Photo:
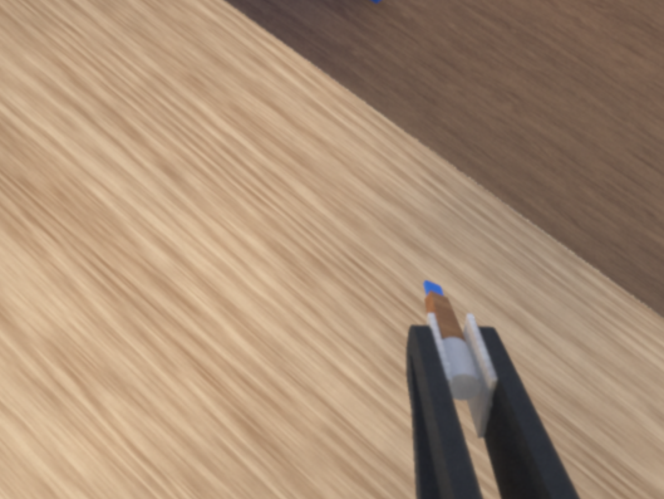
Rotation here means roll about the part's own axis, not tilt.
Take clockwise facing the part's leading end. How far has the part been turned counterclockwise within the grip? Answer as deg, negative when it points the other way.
+24
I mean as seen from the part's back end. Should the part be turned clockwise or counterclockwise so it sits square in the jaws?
Counterclockwise
